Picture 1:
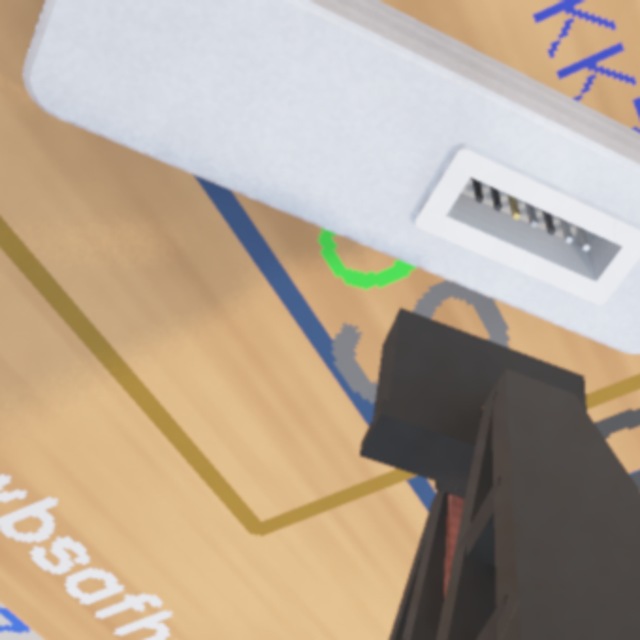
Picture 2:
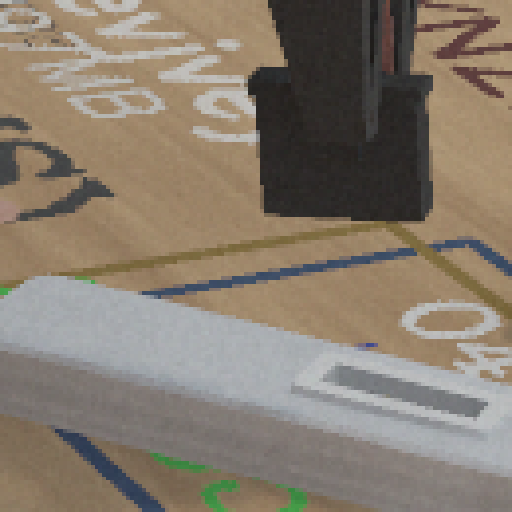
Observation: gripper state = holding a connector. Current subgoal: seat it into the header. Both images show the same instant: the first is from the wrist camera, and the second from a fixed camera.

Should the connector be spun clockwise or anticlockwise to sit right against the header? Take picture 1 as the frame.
clockwise

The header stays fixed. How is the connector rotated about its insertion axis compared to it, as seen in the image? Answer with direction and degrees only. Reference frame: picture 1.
counterclockwise 6 degrees

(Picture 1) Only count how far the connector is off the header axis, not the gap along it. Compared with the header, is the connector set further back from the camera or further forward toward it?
Further forward

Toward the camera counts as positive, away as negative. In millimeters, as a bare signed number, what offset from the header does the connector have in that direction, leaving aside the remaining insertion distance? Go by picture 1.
2.8

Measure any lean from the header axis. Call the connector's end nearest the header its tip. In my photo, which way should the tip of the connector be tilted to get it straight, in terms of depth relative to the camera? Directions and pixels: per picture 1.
Toward the camera

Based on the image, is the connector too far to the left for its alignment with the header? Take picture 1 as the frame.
Yes

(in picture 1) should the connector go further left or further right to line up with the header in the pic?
further right

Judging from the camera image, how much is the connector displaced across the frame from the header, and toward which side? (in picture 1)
8.5 mm toward the left

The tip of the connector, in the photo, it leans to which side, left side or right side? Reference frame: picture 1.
right

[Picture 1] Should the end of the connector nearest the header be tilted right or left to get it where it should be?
left

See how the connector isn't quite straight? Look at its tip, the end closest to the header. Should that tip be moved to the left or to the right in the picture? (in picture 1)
Left
